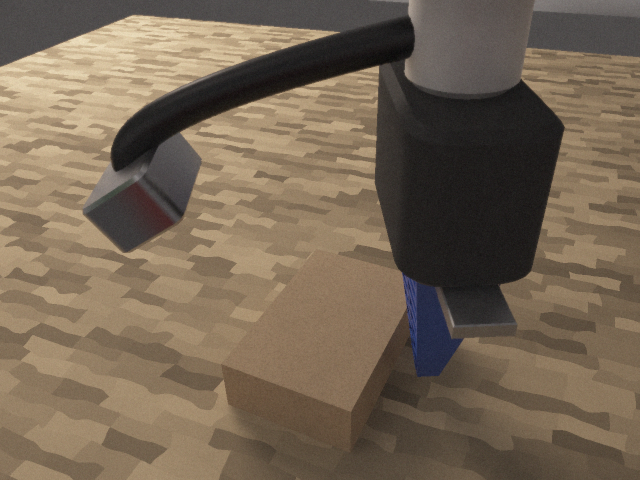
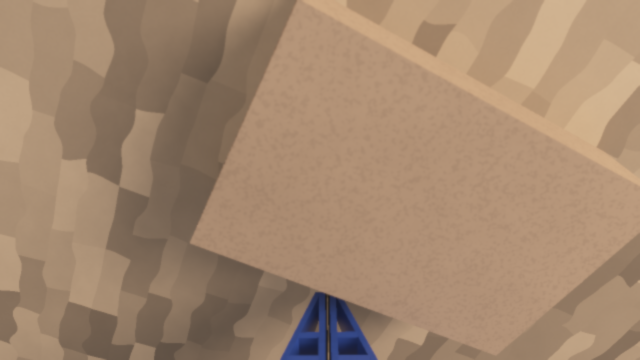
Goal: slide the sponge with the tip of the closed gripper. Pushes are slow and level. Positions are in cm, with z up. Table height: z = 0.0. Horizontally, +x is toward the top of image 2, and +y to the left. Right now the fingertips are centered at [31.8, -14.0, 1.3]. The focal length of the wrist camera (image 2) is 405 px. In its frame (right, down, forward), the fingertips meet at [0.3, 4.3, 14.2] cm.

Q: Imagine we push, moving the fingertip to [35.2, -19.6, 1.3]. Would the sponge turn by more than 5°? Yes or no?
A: Yes

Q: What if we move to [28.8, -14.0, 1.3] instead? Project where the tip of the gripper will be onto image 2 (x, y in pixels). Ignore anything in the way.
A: [326, 356]

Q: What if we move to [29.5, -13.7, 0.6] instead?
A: [320, 329]

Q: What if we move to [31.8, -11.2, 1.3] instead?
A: [248, 302]

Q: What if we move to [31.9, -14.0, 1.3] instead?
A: [327, 299]
